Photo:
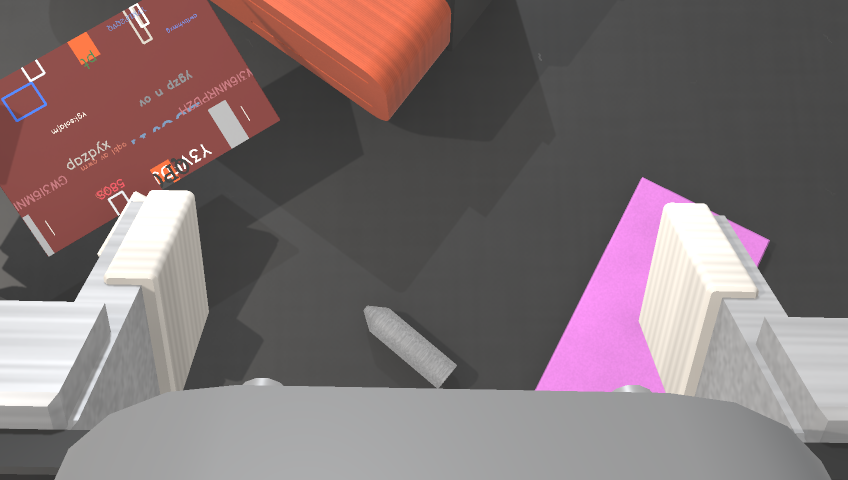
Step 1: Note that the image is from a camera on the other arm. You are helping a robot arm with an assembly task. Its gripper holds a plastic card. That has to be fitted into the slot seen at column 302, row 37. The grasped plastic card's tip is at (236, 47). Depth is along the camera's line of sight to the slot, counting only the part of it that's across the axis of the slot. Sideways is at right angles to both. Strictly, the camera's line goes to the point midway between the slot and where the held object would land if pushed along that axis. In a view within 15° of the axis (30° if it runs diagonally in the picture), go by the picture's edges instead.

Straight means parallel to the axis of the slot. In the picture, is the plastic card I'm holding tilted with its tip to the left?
No
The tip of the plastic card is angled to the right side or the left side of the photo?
It is angled to the right side.
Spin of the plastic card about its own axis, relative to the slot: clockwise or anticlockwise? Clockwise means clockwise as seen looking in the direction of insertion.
Clockwise
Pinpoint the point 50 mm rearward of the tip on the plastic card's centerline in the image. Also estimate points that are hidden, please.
(100, 126)
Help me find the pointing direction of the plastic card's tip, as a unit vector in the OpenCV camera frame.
[0.84, -0.52, 0.11]
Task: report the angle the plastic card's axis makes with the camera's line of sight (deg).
87.2°
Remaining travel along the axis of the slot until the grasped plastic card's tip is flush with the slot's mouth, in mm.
16.0 mm
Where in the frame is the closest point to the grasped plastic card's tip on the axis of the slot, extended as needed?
(272, 74)
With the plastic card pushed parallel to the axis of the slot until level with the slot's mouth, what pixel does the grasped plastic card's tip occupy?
(267, 11)
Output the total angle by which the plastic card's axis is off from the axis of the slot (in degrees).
21.0°
